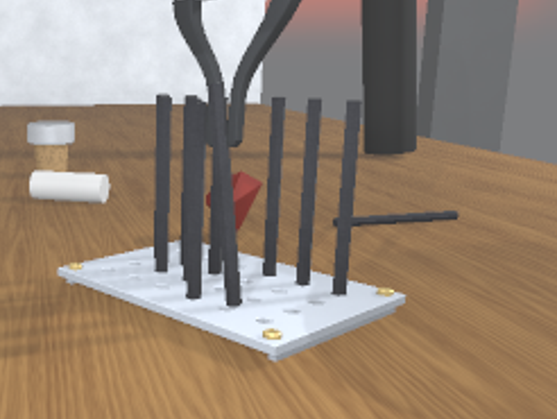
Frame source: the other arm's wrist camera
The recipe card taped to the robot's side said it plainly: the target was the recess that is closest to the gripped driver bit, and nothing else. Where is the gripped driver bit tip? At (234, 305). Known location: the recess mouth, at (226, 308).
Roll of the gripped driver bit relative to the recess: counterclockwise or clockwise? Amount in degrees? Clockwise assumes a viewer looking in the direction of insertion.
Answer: Hard to tell from this view: probably between 53 degrees clockwise and 12 degrees counterclockwise. I'd look again from closer, or from another side.
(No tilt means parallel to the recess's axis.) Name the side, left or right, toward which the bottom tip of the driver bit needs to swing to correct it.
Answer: left
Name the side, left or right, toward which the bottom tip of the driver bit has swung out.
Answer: right
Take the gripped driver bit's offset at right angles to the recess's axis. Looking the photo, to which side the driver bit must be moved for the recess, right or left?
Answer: Left
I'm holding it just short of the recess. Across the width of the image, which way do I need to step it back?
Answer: To the left.
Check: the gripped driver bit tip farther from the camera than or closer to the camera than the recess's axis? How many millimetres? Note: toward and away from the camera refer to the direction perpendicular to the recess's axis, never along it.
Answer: Unclear from this view: somewhere between 2.0 mm closer and 9.0 mm farther. I'd look again from closer, or from another side.
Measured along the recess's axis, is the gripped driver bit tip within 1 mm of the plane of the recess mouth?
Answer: Yes
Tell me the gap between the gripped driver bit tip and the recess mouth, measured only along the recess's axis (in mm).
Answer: 0.4 mm
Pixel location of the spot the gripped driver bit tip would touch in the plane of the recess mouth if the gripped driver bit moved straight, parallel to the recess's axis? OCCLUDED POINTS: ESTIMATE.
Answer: (234, 305)
